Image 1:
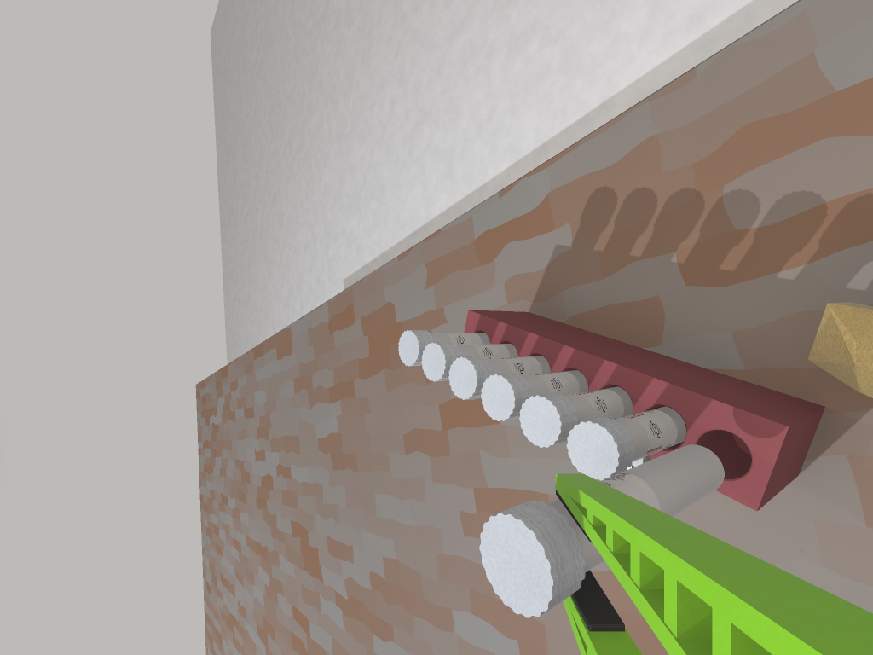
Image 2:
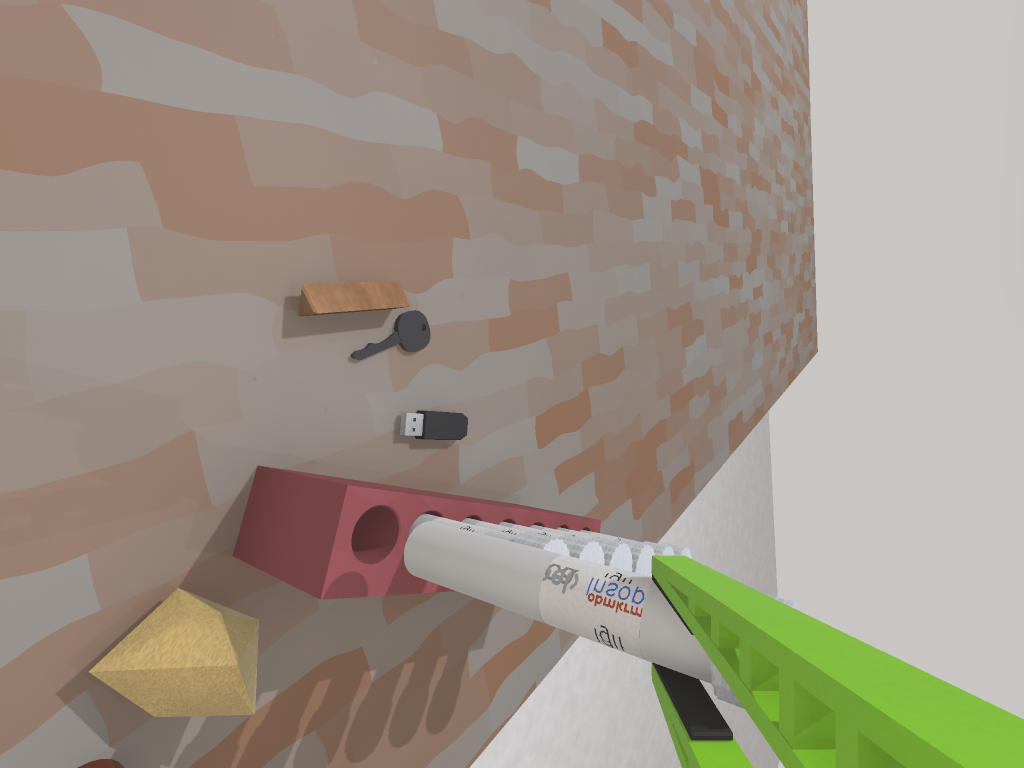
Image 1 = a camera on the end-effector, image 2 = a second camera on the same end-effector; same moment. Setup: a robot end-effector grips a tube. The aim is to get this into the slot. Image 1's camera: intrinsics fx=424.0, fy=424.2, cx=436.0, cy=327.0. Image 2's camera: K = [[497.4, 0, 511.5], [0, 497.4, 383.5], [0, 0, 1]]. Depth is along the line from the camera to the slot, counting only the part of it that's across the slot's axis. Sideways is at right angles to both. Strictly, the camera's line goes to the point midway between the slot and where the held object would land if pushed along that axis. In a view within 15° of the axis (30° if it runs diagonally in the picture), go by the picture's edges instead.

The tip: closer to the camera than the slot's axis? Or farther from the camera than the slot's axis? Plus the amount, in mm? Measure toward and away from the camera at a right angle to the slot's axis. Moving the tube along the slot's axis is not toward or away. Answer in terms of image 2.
0.2 mm closer
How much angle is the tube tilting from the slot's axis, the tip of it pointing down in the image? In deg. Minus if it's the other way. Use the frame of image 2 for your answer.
0.0
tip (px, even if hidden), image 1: (699, 467)
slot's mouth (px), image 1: (722, 454)
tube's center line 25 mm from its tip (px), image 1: (670, 482)
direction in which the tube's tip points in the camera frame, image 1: [0.78, 0.00, 0.62]
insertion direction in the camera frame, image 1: [0.78, 0.00, 0.62]
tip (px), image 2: (423, 548)
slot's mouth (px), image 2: (377, 535)
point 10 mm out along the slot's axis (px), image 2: (395, 540)
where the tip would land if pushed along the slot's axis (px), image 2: (377, 534)
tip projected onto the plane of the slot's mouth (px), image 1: (722, 455)
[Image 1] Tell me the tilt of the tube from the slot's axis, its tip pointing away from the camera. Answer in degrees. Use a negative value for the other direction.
0.0
